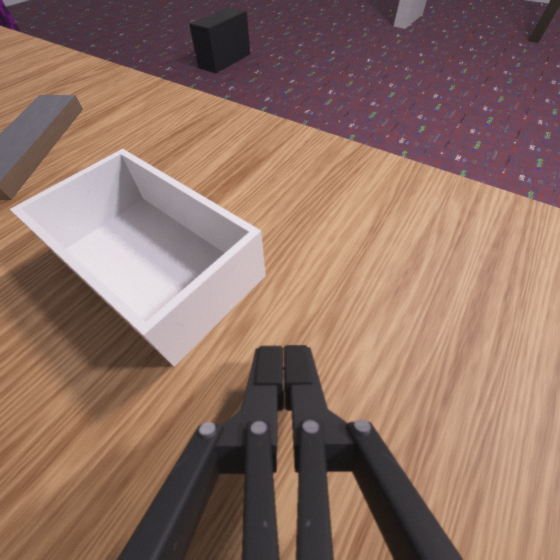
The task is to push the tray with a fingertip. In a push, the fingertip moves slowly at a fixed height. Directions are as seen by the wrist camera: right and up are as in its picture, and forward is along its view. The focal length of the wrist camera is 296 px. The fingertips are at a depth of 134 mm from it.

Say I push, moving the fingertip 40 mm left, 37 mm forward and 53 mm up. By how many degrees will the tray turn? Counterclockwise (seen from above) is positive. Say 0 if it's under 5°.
16
